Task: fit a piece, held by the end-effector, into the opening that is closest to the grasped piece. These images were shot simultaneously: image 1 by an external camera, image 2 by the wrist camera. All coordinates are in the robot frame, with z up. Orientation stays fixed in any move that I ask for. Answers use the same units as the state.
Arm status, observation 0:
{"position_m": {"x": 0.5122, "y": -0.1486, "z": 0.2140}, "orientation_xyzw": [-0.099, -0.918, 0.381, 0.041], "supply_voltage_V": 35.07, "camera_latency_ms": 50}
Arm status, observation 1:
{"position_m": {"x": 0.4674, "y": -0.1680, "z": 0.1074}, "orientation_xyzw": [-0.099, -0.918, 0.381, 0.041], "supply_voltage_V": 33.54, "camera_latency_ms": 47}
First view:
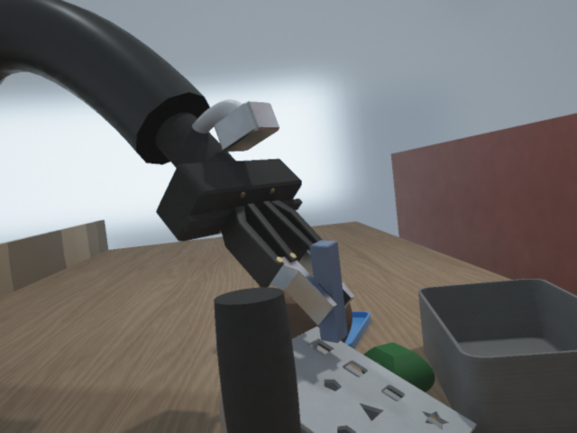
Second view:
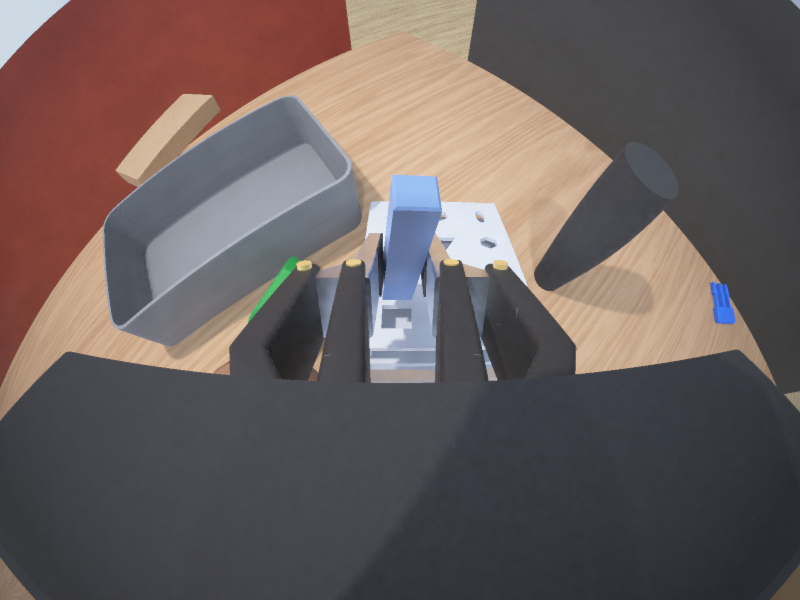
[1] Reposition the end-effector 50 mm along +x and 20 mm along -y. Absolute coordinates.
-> {"x": 0.5174, "y": -0.1880, "z": 0.1074}
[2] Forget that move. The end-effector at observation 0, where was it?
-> {"x": 0.5122, "y": -0.1486, "z": 0.2140}
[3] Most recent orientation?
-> [-0.099, -0.918, 0.381, 0.041]
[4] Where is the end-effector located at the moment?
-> {"x": 0.4674, "y": -0.1680, "z": 0.1074}
